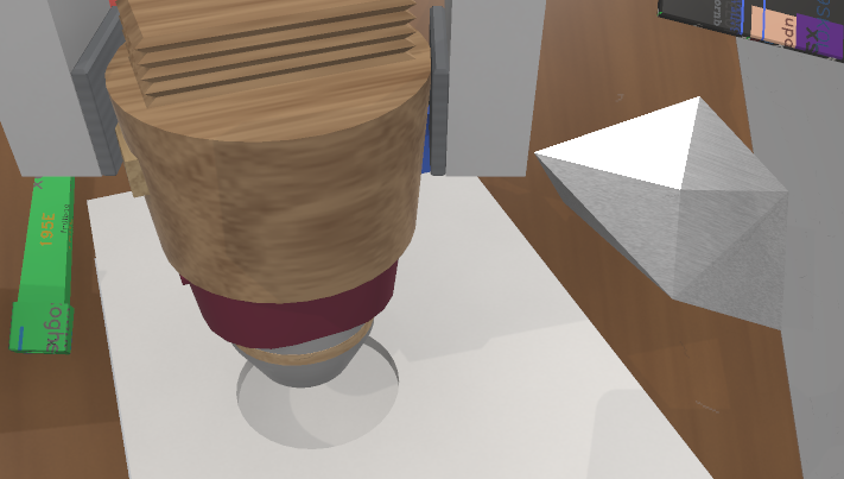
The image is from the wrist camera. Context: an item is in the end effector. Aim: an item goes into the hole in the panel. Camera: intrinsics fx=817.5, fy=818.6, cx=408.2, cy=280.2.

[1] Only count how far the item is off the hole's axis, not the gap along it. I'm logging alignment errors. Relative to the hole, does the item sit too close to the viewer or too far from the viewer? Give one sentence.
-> It sits too far from the viewer.

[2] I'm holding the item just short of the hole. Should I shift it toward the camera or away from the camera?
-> I should shift it toward the camera.

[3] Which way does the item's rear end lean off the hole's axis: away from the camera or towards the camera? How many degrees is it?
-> Away, 1.4 degrees

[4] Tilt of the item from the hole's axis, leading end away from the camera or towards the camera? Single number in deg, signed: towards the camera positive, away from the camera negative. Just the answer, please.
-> 1.4
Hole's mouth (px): [318, 382]
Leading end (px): [305, 353]
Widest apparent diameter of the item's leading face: 92 px
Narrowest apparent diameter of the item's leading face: 65 px
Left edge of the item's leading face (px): [258, 359]
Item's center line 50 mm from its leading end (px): [280, 129]
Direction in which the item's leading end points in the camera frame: [0.00, 0.76, 0.65]
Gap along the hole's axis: 3.4 mm
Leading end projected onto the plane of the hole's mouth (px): [306, 365]
